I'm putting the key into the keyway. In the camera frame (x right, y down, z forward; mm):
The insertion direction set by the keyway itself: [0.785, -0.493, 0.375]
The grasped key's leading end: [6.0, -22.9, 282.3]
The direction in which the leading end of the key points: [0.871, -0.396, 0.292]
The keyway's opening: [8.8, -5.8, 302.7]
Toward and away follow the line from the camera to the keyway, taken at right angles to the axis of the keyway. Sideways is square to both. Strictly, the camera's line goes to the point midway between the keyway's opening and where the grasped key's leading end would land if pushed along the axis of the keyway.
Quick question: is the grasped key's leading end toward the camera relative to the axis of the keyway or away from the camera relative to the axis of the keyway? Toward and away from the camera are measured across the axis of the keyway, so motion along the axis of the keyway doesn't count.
Toward
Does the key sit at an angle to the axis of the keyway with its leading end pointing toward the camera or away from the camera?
Toward
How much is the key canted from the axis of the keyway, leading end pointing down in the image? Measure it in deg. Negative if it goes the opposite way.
+7
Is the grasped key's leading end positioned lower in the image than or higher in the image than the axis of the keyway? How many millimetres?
17 mm higher
